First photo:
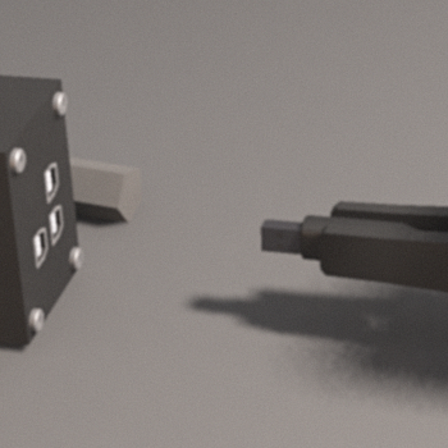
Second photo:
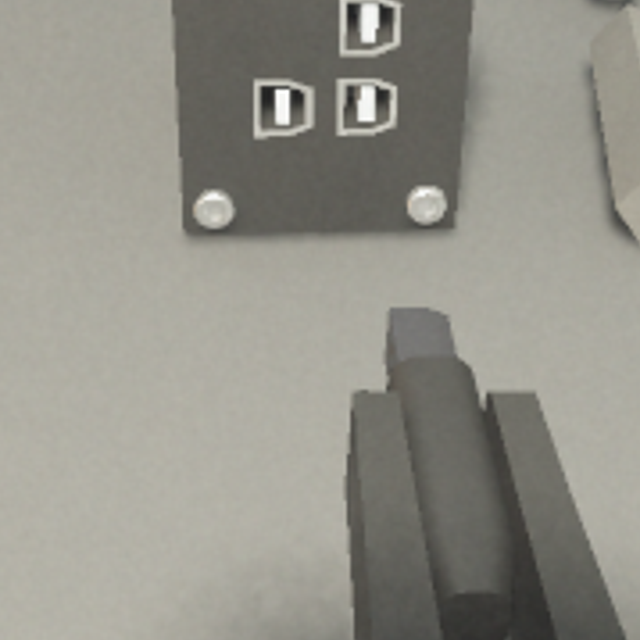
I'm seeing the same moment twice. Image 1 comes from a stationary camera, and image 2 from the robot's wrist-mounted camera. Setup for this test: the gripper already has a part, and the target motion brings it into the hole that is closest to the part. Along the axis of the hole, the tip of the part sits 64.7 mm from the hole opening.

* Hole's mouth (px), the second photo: (367, 106)
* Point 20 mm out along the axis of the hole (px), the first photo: (119, 228)

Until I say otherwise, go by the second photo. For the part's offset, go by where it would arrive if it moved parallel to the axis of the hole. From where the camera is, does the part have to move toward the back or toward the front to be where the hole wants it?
back

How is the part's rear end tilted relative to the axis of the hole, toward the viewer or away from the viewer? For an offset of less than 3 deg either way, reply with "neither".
neither

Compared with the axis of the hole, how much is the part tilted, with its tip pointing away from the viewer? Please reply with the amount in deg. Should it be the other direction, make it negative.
0
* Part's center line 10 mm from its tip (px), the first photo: (297, 236)
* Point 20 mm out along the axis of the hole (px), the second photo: (379, 168)
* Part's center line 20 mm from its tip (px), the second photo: (437, 441)
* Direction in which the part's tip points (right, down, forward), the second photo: [-0.03, -0.55, 0.83]
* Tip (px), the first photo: (263, 233)
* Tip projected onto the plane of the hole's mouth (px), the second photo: (368, 90)
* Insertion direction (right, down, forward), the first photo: [-0.94, -0.09, 0.33]
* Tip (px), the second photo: (415, 331)
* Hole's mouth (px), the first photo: (56, 223)
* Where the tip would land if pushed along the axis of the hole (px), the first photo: (55, 214)

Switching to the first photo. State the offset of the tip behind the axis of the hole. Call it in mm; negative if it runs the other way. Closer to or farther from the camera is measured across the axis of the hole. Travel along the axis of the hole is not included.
-1.4
